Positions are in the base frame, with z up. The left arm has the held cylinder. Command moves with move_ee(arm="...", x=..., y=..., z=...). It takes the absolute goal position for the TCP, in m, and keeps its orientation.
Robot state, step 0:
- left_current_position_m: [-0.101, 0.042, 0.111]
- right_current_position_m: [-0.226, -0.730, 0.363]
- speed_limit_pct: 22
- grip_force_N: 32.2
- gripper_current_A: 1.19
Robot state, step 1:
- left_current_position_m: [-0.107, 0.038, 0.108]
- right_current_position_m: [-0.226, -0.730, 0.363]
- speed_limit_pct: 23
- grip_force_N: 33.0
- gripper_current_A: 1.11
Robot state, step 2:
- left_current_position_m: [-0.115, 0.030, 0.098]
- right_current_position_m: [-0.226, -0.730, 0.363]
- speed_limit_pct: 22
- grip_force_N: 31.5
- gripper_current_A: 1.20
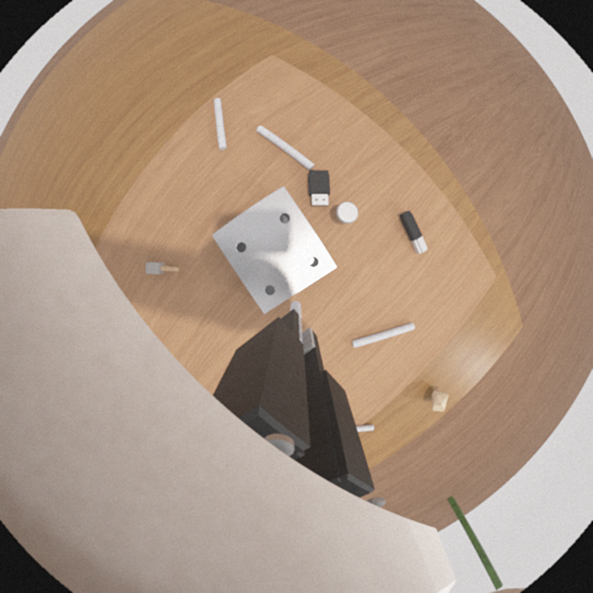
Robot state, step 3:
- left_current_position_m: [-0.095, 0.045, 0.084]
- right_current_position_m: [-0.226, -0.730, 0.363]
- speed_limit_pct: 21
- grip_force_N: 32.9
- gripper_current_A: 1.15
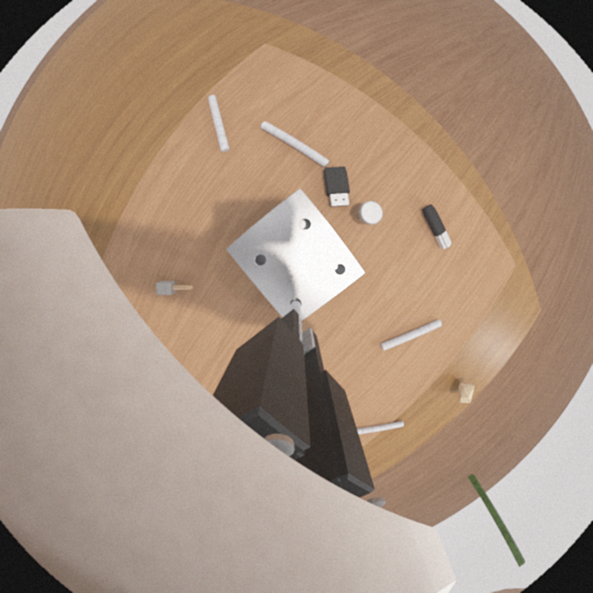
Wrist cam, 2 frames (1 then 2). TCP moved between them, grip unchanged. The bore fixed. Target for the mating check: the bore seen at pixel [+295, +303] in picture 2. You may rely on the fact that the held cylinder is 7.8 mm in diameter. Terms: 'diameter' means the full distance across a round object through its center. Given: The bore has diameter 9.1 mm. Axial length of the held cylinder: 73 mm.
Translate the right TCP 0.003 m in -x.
move_ee(arm="right", x=-0.229, y=-0.730, z=0.363)
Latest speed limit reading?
21%
